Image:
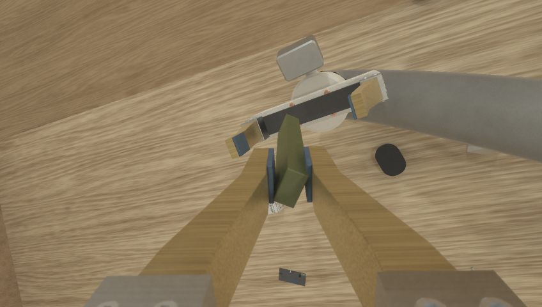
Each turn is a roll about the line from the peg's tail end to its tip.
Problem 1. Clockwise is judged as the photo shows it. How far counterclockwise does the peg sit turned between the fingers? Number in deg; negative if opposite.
-25

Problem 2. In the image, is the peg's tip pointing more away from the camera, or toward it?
away
